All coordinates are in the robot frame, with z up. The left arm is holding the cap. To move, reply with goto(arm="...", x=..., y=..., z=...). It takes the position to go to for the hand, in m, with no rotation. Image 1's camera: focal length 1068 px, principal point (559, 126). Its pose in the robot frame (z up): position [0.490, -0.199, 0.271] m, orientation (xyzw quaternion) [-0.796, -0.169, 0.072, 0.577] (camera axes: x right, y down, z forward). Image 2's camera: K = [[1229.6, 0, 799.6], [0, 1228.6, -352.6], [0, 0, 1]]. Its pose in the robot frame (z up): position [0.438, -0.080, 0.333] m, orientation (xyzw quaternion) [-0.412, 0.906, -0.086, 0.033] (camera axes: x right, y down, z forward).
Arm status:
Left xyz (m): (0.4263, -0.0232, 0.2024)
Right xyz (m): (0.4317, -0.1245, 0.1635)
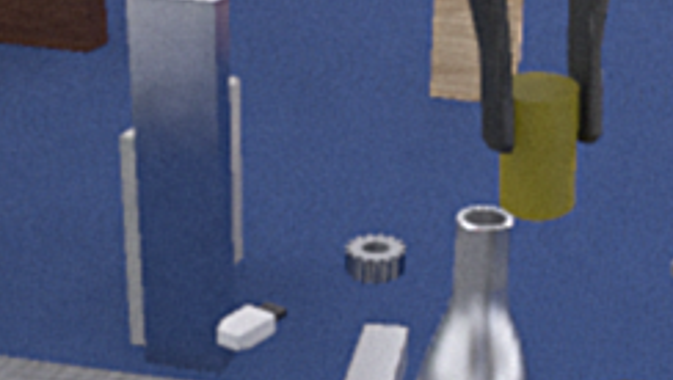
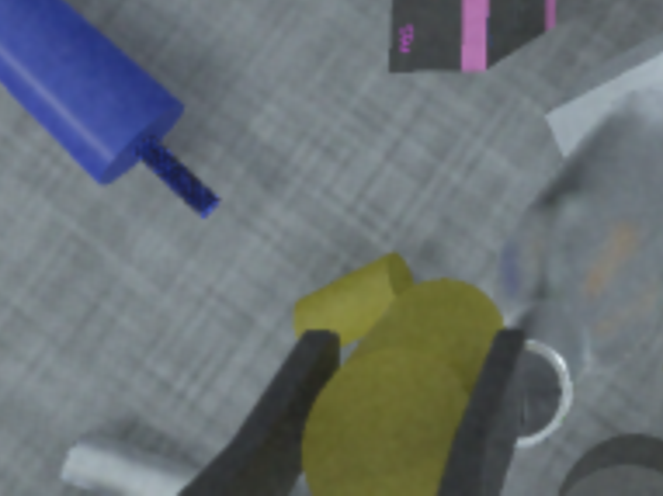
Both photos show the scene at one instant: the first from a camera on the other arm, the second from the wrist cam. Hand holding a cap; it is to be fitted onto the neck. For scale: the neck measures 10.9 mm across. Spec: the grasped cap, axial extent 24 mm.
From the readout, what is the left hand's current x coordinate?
0.4263
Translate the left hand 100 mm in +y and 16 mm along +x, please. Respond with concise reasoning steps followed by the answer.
Now at (0.4263, -0.0232, 0.2024)
Move by (0.0160, 0.1000, 0.0000)
x: 0.4263 + 0.0160 = 0.4423
y: -0.0232 + 0.1000 = 0.0768
z: 0.2024 + 0.0000 = 0.2024
Answer: goto(arm="left", x=0.4423, y=0.0768, z=0.2024)
